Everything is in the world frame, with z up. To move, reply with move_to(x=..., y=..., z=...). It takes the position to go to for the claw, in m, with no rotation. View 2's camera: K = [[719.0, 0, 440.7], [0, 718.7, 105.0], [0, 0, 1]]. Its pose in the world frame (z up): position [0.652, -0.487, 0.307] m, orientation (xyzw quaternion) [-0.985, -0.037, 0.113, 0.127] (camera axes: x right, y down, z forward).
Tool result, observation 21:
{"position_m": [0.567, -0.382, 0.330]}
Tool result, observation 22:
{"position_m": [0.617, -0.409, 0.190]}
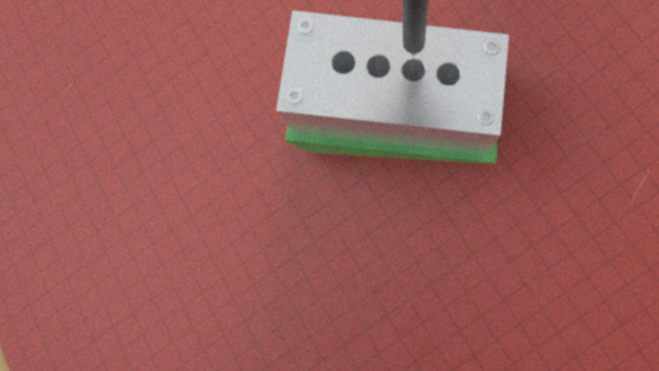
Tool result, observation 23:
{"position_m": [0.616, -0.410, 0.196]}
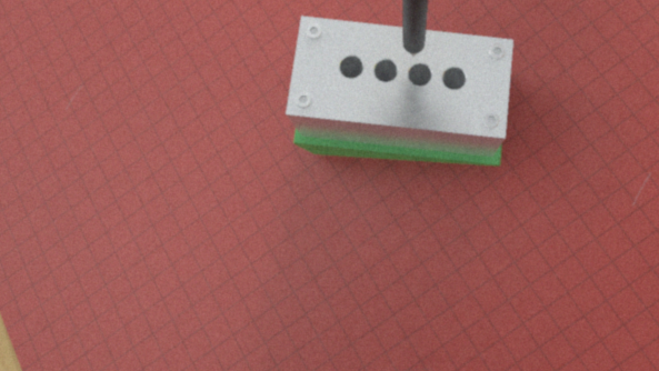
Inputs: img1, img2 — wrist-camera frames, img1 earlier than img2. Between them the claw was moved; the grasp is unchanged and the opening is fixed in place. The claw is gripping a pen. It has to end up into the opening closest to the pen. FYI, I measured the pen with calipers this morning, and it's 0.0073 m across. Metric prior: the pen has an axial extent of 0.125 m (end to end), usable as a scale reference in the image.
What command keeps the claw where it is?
move_to(x=0.616, y=-0.410, z=0.196)
